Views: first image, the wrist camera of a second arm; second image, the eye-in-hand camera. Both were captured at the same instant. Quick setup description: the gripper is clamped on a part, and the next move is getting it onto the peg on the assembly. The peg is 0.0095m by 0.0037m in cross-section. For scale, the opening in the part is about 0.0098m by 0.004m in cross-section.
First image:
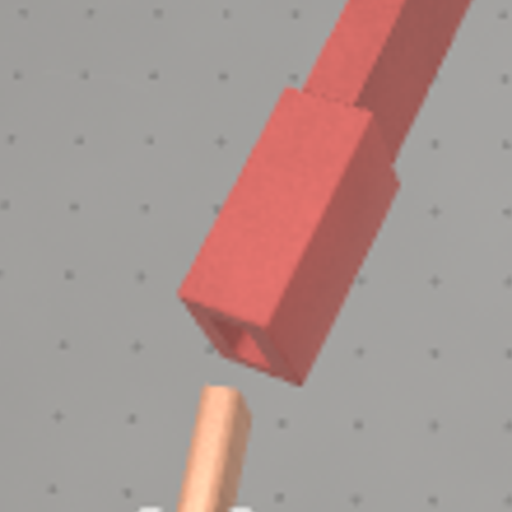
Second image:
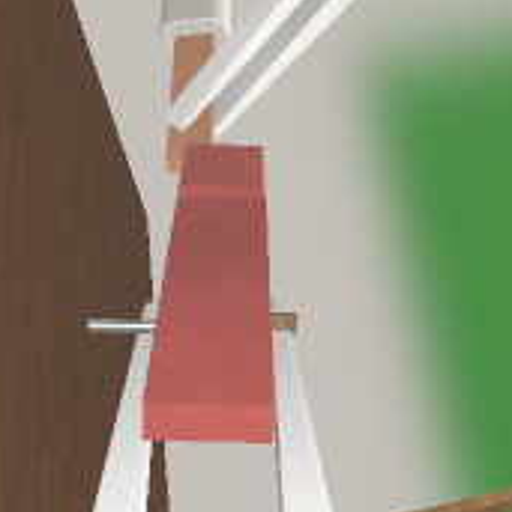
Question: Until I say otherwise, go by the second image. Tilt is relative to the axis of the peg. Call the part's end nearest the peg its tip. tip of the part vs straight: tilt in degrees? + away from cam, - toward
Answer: +15°
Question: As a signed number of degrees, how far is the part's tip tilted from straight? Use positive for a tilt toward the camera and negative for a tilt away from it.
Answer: -15°
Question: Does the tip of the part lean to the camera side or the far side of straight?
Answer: It leans to the far side, by 15°.
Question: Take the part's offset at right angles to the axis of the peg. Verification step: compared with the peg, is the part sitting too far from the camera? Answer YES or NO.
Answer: NO
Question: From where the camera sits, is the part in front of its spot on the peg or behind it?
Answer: in front
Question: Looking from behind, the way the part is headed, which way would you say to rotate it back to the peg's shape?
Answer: Counterclockwise.
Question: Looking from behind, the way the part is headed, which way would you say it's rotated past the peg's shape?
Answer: Clockwise.
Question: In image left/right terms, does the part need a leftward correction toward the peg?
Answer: Yes
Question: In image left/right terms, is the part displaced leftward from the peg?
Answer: No
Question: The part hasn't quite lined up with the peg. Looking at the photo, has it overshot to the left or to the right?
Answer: It has overshot to the right.
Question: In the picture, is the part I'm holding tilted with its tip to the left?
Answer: No
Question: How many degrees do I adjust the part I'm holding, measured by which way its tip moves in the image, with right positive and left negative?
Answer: -2°
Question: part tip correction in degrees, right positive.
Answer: -2
